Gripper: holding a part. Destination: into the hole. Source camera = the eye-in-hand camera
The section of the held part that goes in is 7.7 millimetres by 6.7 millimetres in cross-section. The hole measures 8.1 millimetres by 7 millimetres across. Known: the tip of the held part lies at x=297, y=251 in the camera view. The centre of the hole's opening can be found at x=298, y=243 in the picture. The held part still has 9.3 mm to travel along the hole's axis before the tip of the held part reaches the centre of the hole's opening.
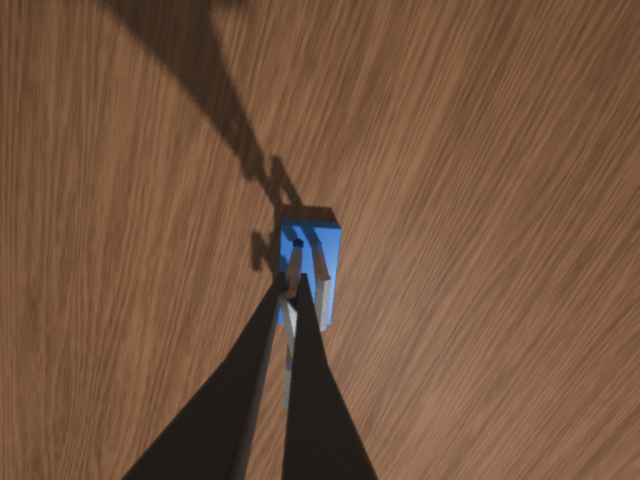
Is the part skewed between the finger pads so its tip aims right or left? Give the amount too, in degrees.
0°
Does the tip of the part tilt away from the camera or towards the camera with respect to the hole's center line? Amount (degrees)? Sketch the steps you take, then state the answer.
If it were straight, the part would be seen about 20° from end-on
It's seen about 18° from end-on
Its back end leans 20 - 18 = 2° towards the camera, so its tip points away from the camera
Answer: 2° away
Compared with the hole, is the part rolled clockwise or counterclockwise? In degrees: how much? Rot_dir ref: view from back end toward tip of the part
13° counterclockwise
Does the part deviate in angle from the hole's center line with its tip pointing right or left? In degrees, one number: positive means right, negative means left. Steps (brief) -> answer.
Tip at x=297, y=251
50 mm back along its center line: x=292, y=284
If it were straight, that would be at x=296, y=287
The difference has a component of 4.1 px left
At about 2.13 px/mm, that's 4.1 / 2.13 = 1.9 mm
Its back end leans asin(1.9 / 50) = 2° that way, so its tip points right
Answer: 2
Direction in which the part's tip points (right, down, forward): [-0.04, -0.27, 0.96]
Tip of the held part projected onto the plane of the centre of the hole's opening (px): x=297, y=246
